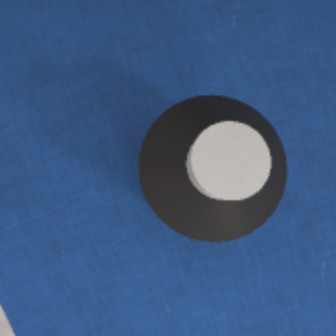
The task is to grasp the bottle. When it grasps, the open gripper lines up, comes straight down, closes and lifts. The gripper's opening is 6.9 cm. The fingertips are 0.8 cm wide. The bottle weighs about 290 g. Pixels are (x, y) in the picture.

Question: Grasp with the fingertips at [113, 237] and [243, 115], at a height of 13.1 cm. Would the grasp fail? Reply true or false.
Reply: true
